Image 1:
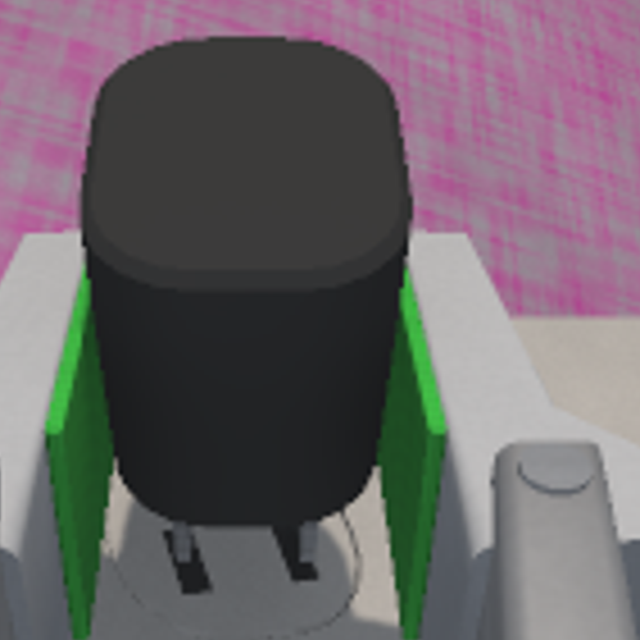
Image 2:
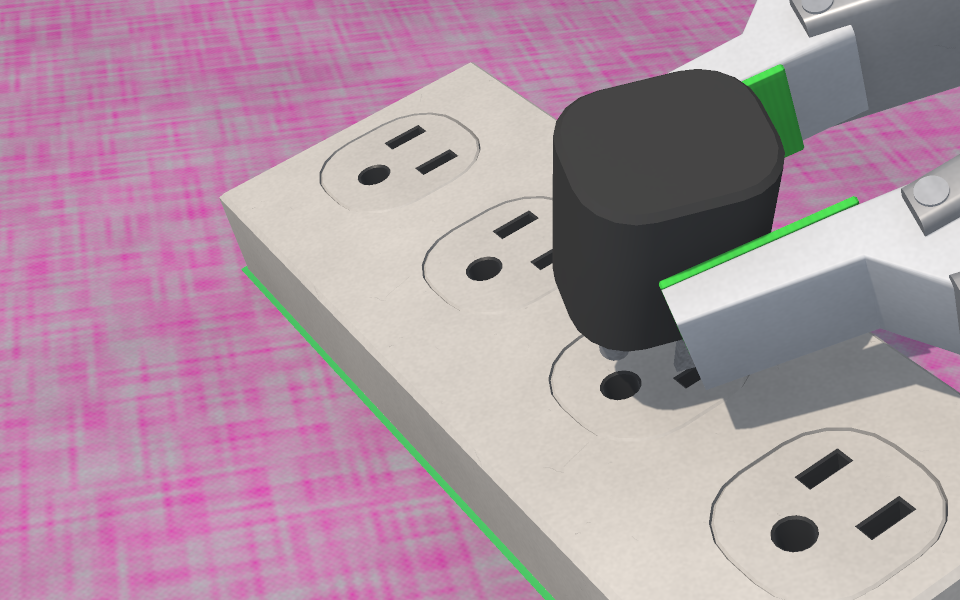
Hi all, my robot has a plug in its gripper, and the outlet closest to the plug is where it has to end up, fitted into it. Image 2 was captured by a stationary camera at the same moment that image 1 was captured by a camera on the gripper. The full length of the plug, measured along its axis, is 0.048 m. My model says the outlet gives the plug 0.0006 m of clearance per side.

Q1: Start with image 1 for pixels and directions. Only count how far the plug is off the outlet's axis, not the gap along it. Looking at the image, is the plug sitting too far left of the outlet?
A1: No
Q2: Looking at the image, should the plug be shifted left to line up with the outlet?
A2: Yes
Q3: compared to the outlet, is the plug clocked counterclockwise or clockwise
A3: clockwise
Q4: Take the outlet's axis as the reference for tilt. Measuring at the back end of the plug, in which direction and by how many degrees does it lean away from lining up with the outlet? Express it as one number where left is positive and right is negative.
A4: +13°
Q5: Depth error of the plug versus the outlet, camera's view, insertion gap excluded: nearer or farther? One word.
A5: nearer
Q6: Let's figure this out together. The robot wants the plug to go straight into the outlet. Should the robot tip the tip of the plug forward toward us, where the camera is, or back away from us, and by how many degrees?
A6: Forward toward us, 12 degrees.
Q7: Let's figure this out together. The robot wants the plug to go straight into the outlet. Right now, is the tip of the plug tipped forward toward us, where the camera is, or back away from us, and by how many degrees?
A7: Back away from us, 12 degrees.
